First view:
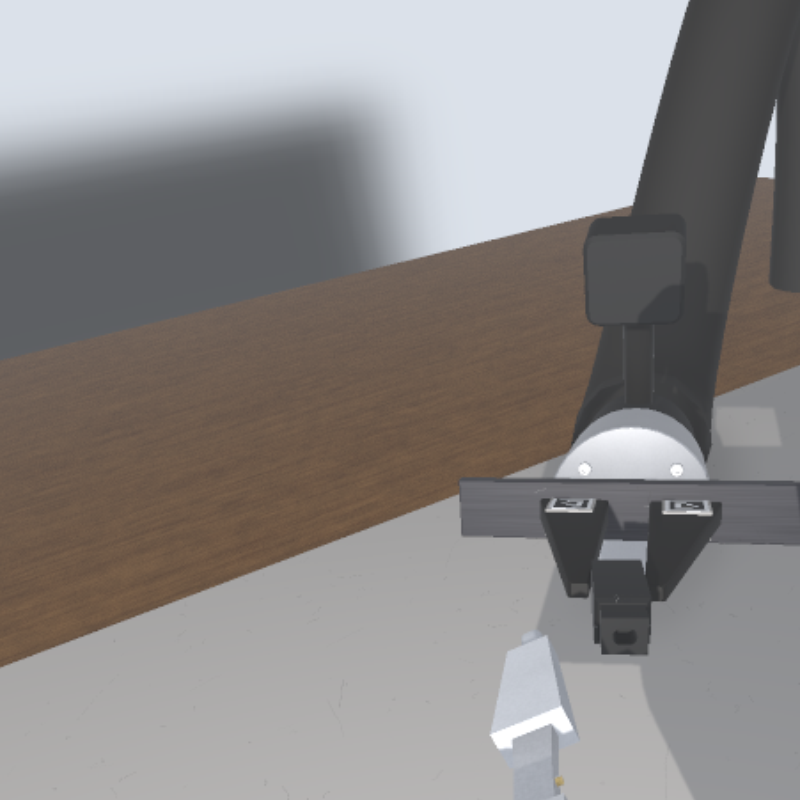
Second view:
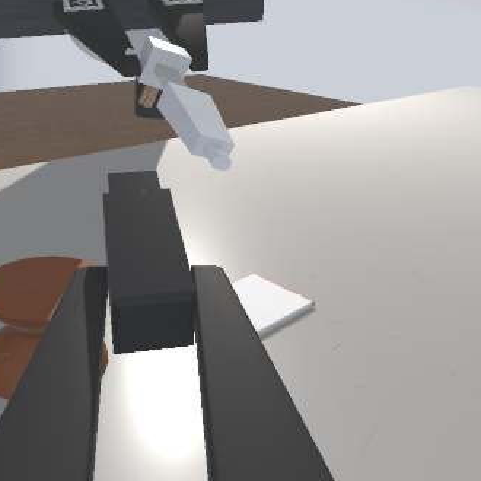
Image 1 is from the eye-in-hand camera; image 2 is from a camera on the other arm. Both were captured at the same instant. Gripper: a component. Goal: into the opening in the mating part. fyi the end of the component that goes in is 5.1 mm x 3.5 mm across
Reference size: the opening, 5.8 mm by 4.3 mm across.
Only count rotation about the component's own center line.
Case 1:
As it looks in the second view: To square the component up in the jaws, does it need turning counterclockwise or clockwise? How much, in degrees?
24° counterclockwise
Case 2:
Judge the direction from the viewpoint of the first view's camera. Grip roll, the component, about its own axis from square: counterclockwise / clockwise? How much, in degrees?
24° counterclockwise
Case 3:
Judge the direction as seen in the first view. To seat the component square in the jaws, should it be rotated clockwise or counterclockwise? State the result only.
clockwise
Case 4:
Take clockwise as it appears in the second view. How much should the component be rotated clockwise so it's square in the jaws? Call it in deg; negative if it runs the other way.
-24
